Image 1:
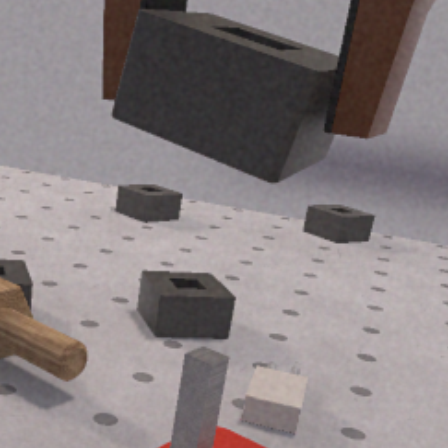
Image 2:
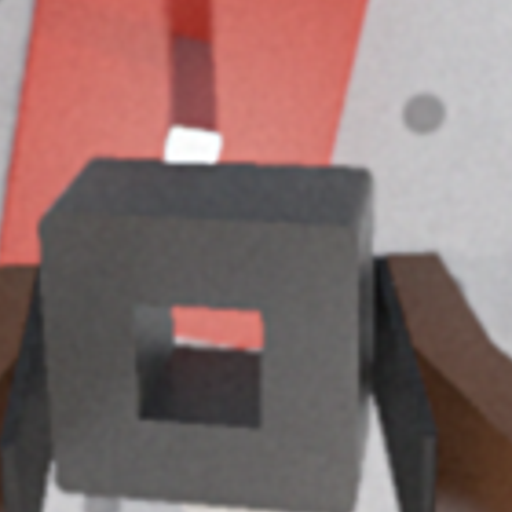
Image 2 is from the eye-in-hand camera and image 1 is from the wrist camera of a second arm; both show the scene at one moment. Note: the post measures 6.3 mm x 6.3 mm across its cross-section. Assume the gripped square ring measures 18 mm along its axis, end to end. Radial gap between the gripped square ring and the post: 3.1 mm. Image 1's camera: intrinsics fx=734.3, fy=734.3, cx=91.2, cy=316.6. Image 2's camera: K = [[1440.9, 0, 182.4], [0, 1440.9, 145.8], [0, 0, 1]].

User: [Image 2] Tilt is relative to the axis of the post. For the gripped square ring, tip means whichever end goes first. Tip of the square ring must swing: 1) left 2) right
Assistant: 1
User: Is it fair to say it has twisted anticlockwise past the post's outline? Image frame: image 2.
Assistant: Yes
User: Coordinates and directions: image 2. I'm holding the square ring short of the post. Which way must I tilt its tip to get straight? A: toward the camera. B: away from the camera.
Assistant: A
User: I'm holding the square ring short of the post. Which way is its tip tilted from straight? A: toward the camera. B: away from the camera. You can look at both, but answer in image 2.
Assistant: B
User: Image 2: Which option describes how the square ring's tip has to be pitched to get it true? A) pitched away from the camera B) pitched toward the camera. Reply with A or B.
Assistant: B
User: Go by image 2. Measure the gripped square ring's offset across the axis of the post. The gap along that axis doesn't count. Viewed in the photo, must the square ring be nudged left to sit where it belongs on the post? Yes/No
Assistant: Yes
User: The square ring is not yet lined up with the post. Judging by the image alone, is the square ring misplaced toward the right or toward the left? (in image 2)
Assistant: Toward the right
